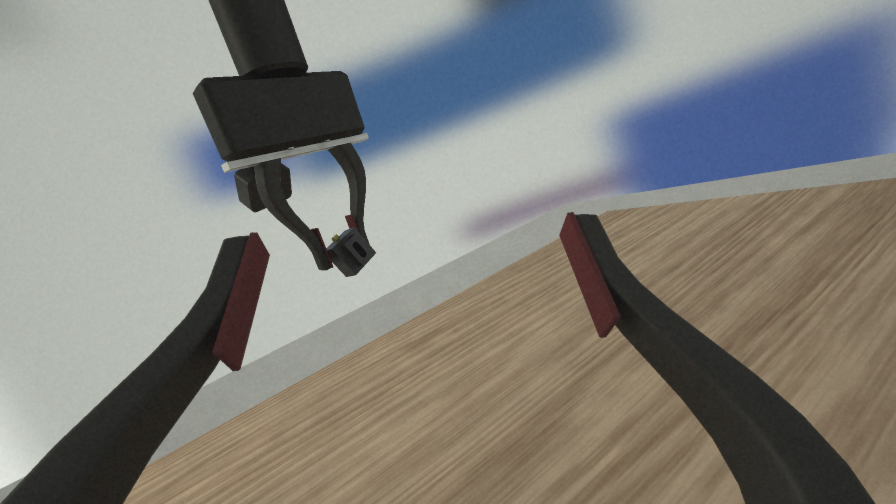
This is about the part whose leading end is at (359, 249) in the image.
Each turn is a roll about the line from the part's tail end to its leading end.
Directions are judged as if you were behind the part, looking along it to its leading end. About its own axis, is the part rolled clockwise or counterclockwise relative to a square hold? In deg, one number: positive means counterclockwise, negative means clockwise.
-19
